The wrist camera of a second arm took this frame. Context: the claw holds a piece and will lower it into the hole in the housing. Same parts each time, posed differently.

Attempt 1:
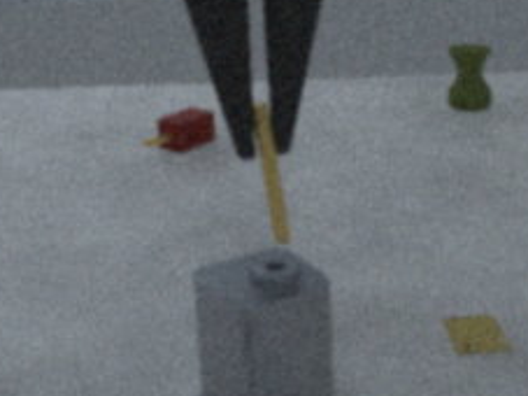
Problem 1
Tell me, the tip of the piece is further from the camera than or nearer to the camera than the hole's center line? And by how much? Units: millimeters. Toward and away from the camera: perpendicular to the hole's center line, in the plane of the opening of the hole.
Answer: further, 0.7 mm
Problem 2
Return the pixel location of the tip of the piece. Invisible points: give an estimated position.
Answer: (283, 243)
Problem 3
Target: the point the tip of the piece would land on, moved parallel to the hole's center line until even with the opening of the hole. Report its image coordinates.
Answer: (284, 264)
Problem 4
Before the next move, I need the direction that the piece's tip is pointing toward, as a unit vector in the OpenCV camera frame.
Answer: [0.17, 0.97, 0.18]

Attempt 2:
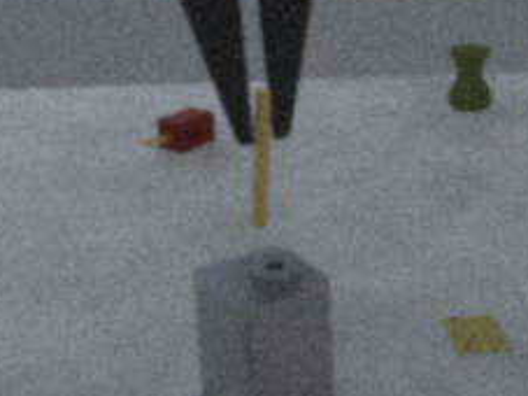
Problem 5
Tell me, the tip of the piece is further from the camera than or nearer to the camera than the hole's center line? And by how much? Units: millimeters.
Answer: further, 9.0 mm
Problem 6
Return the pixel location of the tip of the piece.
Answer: (258, 227)
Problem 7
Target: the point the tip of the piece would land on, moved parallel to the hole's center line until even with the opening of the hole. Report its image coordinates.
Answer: (260, 253)
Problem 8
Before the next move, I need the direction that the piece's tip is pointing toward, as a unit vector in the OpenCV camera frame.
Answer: [-0.04, 0.97, 0.22]

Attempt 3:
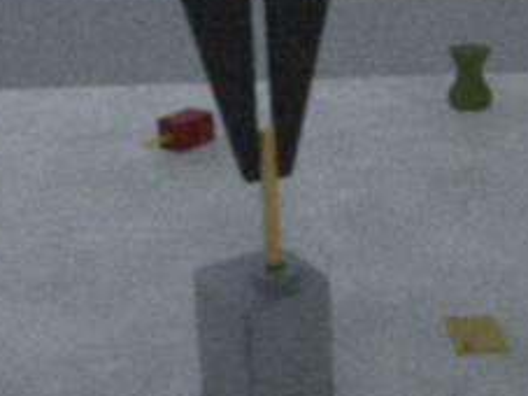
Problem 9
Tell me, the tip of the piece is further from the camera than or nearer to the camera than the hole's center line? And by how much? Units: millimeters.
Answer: nearer, 0.5 mm
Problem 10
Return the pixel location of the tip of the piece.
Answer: (273, 266)
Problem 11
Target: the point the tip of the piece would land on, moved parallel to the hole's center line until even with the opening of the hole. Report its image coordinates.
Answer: (273, 266)
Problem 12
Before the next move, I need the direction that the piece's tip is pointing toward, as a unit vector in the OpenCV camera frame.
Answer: [0.05, 0.97, 0.24]

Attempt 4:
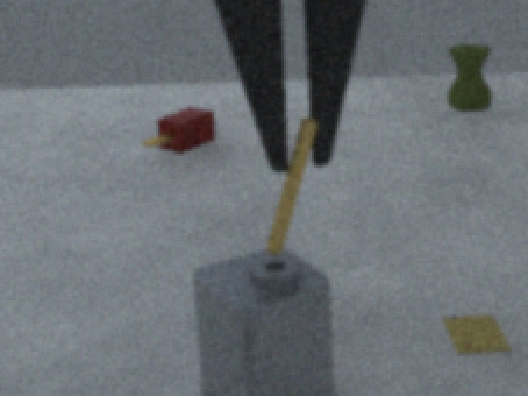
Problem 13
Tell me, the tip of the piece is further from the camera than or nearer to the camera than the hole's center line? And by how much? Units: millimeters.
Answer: further, 1.2 mm
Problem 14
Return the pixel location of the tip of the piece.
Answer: (272, 254)
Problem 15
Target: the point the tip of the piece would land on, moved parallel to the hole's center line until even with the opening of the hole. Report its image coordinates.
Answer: (273, 264)
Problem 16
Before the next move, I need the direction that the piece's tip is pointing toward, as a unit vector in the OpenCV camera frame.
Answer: [-0.25, 0.95, 0.21]

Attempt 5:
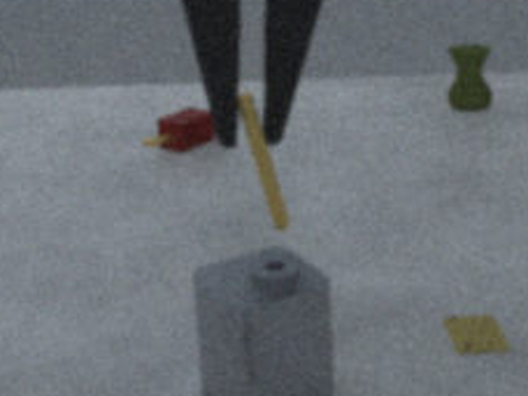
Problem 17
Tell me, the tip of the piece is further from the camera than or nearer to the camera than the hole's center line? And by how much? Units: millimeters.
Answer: nearer, 1.0 mm
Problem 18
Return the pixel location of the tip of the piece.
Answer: (283, 229)
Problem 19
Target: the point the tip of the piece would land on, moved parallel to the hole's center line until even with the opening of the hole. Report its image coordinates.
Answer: (285, 267)
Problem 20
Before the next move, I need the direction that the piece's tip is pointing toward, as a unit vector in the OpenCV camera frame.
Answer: [0.26, 0.93, 0.27]

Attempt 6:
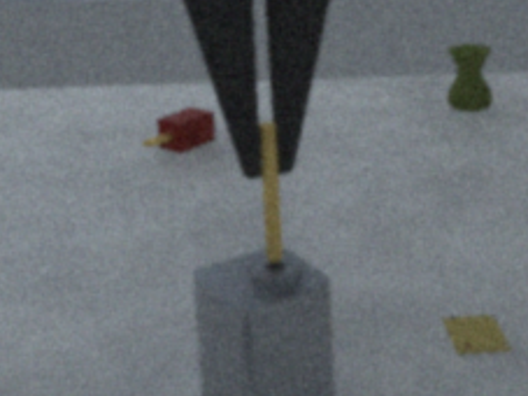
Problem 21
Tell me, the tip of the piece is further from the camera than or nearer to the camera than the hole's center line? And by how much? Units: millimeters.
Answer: 0.0 mm
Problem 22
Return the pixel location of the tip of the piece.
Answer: (275, 262)
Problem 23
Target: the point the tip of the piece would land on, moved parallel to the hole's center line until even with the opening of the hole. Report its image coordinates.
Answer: (275, 266)
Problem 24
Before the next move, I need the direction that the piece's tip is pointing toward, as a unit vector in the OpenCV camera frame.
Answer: [0.05, 0.97, 0.24]
